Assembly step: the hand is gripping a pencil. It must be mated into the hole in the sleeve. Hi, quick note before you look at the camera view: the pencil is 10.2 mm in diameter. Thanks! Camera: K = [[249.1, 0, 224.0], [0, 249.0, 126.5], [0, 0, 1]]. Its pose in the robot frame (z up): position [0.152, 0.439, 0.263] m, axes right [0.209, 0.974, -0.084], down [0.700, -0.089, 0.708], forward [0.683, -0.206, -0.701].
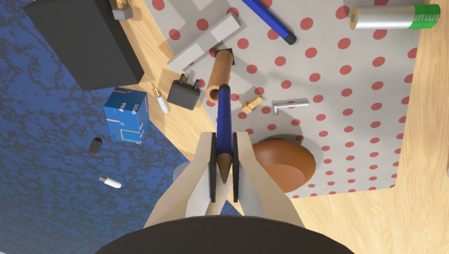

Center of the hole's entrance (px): (215, 94)
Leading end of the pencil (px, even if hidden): (224, 89)
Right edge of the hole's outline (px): (222, 96)
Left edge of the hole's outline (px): (209, 93)
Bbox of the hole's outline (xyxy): [209, 89, 222, 100]
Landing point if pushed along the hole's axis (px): (225, 84)
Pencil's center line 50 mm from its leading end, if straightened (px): (217, 125)
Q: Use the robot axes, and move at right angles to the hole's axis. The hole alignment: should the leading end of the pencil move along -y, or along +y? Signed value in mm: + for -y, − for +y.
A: +11.0
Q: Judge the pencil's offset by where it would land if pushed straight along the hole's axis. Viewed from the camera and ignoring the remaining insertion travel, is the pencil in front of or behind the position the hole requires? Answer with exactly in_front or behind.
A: in_front
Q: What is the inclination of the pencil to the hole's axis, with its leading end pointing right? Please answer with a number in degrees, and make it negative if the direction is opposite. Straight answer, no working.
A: -4
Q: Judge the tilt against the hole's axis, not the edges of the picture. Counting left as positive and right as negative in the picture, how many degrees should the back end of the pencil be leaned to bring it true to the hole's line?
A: 4°
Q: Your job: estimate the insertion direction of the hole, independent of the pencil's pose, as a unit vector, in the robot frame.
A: [0.09, 0.00, -1.00]
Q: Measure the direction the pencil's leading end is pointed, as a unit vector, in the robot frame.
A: [0.23, -0.13, -0.97]
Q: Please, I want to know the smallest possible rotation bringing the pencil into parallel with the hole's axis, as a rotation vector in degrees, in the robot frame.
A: [8, 8, 1]
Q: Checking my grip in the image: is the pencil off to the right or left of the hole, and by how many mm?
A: Right, 6.5 mm
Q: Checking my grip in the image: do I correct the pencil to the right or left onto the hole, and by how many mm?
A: Left, 6.5 mm
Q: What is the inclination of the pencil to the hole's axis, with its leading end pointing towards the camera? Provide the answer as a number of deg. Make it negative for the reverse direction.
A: -10
